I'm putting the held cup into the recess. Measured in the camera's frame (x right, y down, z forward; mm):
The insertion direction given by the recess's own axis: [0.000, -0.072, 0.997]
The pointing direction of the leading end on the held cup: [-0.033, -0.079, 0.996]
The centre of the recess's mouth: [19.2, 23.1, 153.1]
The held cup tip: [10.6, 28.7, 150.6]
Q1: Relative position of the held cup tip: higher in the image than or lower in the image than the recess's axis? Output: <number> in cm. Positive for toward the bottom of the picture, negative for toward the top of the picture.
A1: 0.5
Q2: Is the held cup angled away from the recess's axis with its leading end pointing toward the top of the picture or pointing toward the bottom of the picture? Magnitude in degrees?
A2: 0°
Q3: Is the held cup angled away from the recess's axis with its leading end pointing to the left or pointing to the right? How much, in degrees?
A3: 2° left
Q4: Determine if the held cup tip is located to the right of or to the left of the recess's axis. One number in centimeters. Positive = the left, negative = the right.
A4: 0.9
